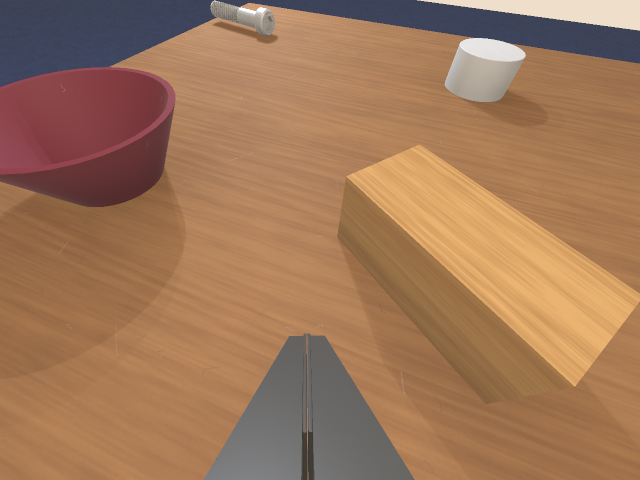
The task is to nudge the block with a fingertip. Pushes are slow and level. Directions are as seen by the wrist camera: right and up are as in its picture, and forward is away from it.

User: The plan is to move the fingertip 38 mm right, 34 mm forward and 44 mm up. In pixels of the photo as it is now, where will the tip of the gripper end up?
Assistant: (394, 226)

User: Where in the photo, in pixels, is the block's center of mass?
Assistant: (448, 258)

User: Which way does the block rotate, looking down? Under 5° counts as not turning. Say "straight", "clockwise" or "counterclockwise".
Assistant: clockwise

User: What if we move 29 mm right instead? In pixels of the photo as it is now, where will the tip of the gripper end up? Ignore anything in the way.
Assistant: (394, 353)

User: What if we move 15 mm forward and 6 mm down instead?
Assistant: (308, 352)

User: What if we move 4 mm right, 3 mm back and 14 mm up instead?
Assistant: (320, 314)

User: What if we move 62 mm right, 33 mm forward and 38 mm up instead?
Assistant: (447, 238)
